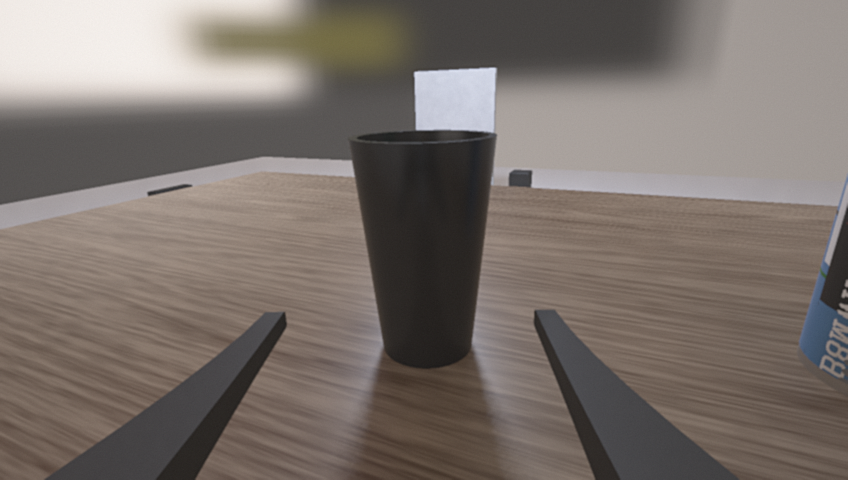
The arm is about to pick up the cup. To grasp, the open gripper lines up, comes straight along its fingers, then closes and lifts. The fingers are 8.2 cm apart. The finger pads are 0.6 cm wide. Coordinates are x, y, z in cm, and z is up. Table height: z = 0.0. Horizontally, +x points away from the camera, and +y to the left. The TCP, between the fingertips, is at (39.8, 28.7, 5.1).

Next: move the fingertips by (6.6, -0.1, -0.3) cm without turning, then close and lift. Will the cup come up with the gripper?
Yes.

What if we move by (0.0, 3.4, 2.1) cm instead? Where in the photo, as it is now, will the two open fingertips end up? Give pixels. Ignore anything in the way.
(172, 261) and (429, 258)

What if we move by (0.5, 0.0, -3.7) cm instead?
(303, 399) and (524, 399)
